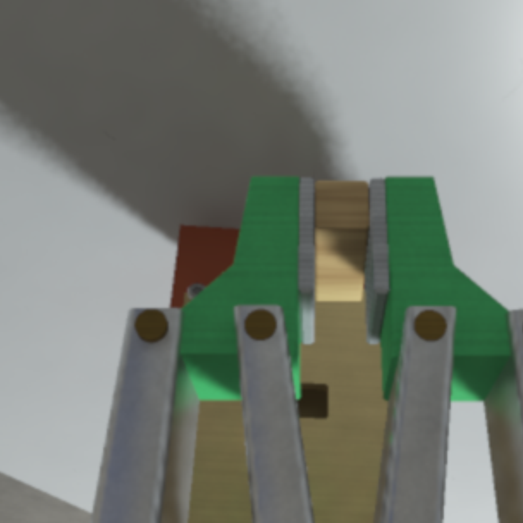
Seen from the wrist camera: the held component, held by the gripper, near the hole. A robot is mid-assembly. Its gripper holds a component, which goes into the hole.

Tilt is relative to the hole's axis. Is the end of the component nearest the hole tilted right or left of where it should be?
right
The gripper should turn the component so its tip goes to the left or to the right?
So the tip goes to the left.
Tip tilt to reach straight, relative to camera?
7° toward the camera.
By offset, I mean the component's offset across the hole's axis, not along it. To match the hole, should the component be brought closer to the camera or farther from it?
Farther
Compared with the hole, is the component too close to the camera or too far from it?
Too close
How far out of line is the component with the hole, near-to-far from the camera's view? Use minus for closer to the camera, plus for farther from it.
-1.1 mm
